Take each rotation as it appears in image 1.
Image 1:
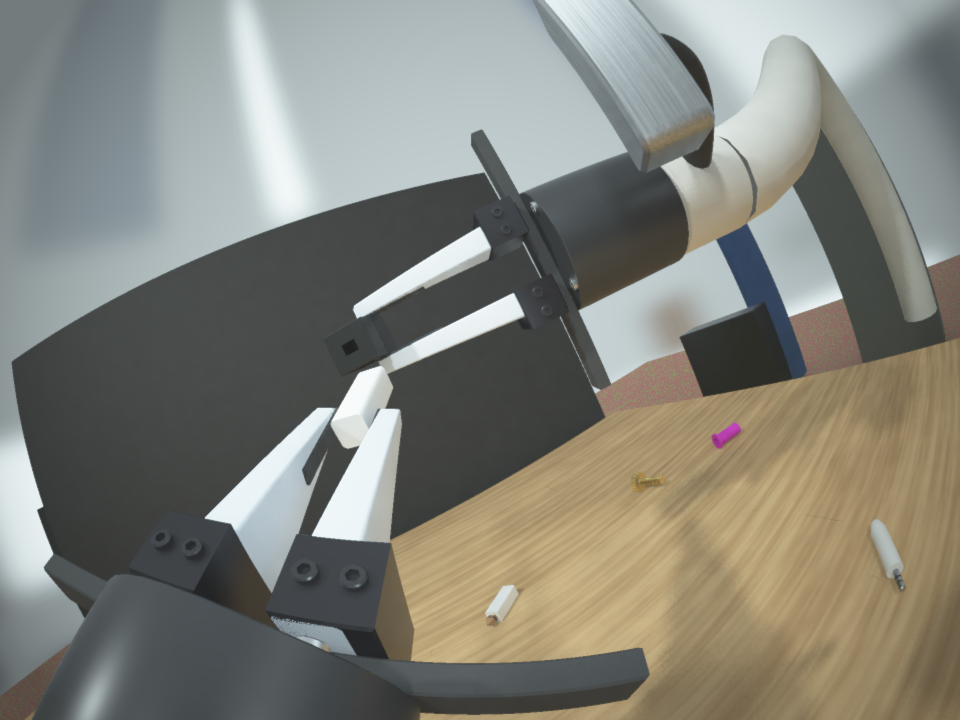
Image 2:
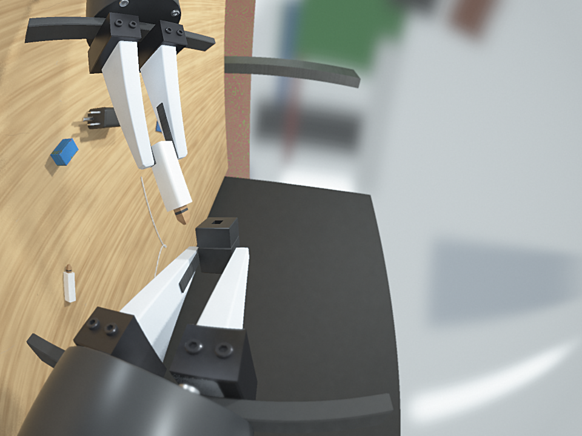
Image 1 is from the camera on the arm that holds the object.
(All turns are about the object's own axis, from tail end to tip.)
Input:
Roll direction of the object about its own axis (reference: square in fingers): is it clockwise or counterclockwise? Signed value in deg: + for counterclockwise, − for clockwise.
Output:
18

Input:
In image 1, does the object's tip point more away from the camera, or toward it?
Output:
Away
